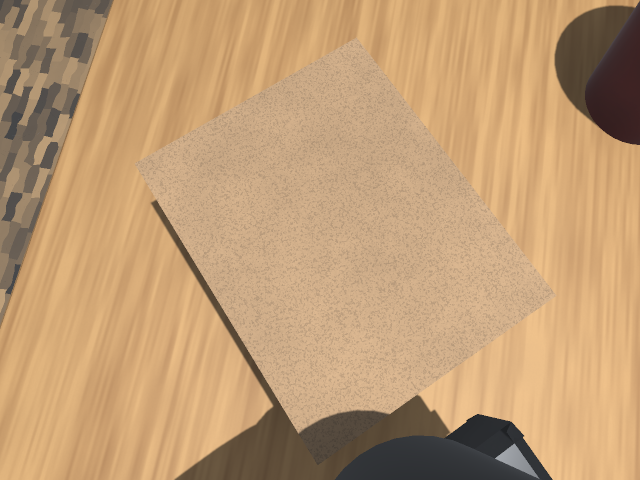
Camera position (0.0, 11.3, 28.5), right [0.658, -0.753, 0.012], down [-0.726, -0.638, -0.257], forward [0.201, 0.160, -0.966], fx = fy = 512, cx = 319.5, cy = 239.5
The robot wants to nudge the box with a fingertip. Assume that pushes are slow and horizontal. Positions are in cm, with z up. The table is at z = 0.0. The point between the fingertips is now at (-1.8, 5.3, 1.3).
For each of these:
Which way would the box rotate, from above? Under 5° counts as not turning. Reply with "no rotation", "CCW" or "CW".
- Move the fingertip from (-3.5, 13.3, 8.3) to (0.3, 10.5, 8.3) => CCW
